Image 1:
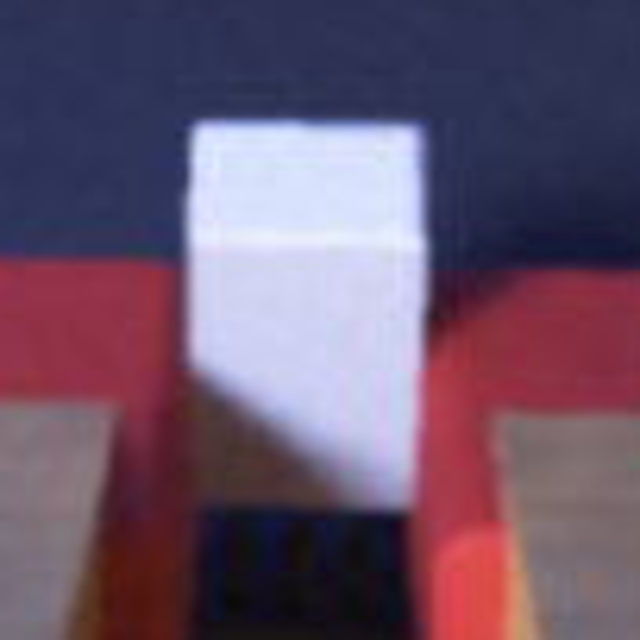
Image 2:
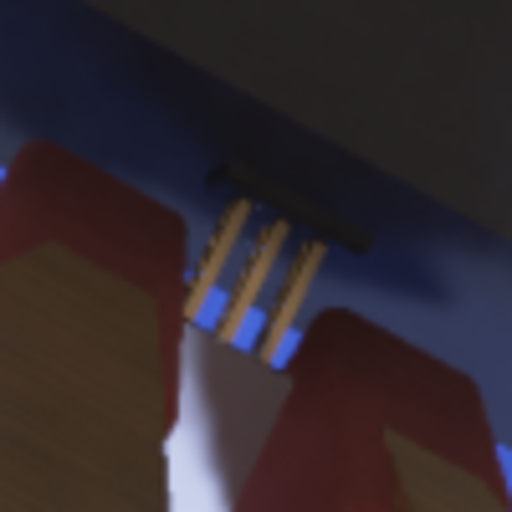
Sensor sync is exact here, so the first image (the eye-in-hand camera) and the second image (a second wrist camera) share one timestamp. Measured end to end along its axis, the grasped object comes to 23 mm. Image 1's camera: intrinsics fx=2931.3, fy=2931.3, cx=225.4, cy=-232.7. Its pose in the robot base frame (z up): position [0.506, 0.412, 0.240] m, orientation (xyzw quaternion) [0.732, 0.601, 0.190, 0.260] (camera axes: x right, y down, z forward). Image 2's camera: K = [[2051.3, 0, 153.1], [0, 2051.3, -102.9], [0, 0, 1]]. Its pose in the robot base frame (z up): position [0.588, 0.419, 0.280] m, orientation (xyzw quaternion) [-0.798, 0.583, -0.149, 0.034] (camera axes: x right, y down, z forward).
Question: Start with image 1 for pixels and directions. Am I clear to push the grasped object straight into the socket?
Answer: Yes. It's lined up and straight, so push it straight in.
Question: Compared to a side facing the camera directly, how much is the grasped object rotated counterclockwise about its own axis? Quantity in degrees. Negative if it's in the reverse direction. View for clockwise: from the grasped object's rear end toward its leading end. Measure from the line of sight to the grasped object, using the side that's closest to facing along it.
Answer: 0
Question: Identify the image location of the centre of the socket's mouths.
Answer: [298, 572]
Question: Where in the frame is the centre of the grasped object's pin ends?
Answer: [302, 570]
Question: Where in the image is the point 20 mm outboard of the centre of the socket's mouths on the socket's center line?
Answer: [300, 244]
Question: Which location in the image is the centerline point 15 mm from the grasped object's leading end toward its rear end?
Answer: [306, 330]
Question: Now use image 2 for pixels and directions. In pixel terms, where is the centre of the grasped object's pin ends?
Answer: [276, 224]
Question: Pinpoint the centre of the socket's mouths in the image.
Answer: [280, 223]
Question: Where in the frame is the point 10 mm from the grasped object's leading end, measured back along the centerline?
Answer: [200, 378]
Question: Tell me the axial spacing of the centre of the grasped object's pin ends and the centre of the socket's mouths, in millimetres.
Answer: 0.2
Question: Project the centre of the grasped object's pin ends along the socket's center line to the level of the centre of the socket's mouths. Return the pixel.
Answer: [278, 222]
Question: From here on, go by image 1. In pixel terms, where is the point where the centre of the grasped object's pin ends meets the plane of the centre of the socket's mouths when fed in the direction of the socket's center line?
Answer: [302, 572]
